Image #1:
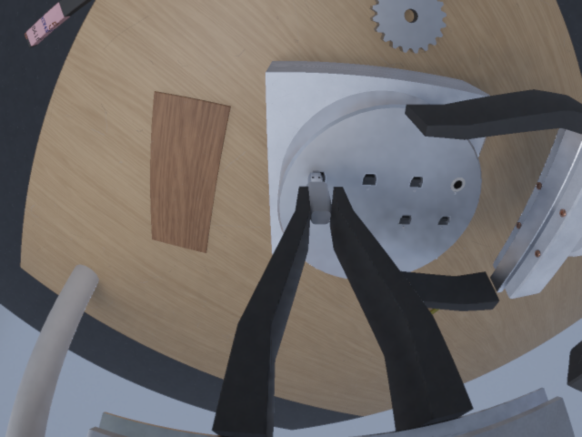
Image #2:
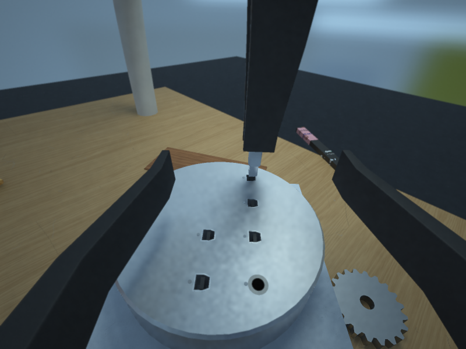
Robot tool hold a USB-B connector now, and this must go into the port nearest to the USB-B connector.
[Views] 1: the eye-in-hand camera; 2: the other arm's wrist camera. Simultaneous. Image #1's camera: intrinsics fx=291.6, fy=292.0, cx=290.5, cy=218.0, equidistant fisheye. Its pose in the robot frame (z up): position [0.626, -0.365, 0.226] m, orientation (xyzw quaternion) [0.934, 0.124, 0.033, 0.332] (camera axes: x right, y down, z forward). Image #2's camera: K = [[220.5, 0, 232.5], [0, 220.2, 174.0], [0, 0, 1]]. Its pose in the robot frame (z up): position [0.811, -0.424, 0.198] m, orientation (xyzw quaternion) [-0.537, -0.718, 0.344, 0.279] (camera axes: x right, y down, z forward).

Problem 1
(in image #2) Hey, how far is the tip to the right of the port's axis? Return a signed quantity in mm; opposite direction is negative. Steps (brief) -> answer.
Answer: Tip at [252, 173], port at [250, 177]
Gap along the axis ≈ 2.8 mm
Pushed straight in, it lands at [252, 176]
Its miss has a component of 1.3 px right
Scale that way ≈ 1.15 px/mm
Offset = 1.3 / 1.15 = 1.1 mm
So: 1.1
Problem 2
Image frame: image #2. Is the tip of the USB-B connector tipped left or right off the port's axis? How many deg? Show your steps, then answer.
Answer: Tip at [252, 173]
20 mm back along its center line: [255, 154]
If it were straight, that would be at [254, 154]
The difference has a component of 0.4 px right
At about 1.23 px/mm, that's 0.4 / 1.23 = 0.3 mm
Its tail end leans asin(0.3 / 20) = 1° that way, so its tip points left
So: Left, 1°
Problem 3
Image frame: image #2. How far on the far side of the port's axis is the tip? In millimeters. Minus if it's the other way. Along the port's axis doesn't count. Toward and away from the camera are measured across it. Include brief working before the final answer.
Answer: Image #2: tip at [252, 173], port at [250, 177]
Image #1: tip at [314, 177], port at [318, 177]
Let g be the gap along the axis, d the offset away from image #2's camera, and s the offset to the right in image #2
s ≈ 1.2 mm
In image #2 it looks 3.6 mm out along the axis: 0.79 g + 0.62 d = 3.6
In image #1 it looks -2.0 mm across the axis (right is positive): -0.97 d + 0.26 s = -2.0
Solving: g = 2.7 mm, d = 2.4 mm
So: 2.4
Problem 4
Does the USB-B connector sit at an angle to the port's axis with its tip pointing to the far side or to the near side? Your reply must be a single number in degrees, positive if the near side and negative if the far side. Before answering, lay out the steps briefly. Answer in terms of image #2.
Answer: Tip at [252, 173]
20 mm back along its center line: [255, 154]
If it were straight, that would be at [254, 154]
The difference has a component of 0.4 px to the near side
At about 0.65 px/mm, that's 0.4 / 0.65 = 0.6 mm
Its tail end leans asin(0.6 / 20) = 2° that way, so its tip points to the far side
So: -2
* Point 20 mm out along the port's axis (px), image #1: [320, 197]
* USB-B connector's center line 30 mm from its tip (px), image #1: [319, 209]
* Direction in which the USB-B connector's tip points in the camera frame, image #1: [-0.01, -0.62, 0.78]
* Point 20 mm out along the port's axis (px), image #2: [252, 158]
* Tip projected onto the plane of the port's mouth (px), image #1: [314, 175]
